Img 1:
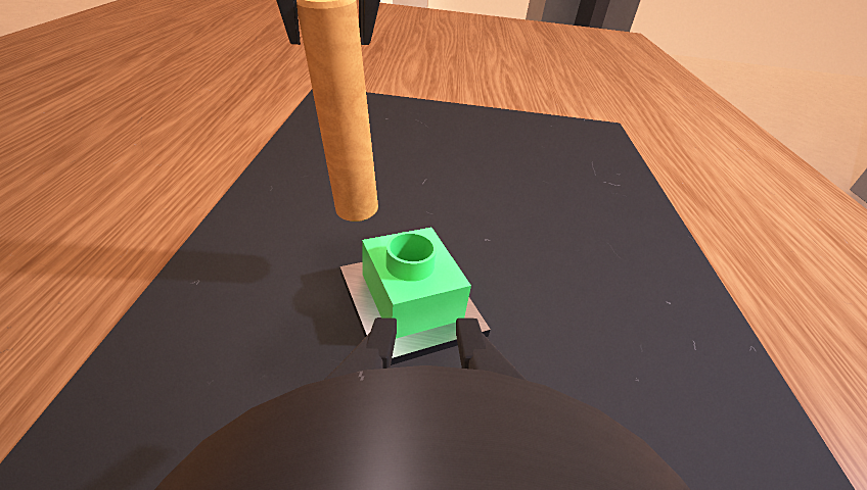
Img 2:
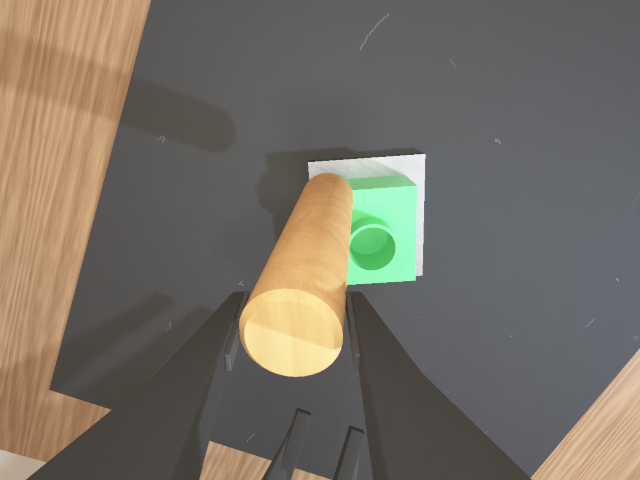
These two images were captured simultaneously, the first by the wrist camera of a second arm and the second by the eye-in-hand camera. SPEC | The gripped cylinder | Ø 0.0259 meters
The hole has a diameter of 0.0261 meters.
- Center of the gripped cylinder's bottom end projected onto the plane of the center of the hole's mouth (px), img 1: (357, 220)
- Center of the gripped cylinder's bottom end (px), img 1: (357, 210)
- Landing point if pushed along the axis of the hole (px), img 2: (327, 192)
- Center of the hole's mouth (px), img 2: (372, 249)
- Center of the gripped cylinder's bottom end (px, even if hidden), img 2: (328, 196)
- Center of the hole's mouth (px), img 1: (411, 247)
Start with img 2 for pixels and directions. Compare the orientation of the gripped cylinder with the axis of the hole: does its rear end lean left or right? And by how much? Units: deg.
7° left
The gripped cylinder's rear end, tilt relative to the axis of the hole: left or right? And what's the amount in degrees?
7° left
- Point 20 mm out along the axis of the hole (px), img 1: (414, 219)
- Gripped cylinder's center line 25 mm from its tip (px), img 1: (352, 176)
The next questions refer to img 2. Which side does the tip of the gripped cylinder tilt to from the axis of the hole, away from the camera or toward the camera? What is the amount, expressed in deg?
0°
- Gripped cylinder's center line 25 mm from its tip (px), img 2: (323, 212)
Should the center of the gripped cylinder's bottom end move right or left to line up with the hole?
Right
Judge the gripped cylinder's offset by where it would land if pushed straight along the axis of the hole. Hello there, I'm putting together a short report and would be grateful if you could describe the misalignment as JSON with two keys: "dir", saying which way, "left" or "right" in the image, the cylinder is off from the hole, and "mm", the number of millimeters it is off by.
{"dir": "left", "mm": 15.2}
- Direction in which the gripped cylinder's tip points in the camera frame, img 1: [0.00, 0.73, 0.69]
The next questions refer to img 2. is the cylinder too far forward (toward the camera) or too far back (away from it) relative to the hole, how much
too far forward, 38.6 mm
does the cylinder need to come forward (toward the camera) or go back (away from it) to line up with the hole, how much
back, 38.6 mm
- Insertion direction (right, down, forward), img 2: [0.00, -0.34, 0.94]
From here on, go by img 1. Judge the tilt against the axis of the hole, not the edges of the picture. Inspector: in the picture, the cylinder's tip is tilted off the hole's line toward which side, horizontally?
Right
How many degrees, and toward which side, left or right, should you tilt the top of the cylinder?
6 degrees, right
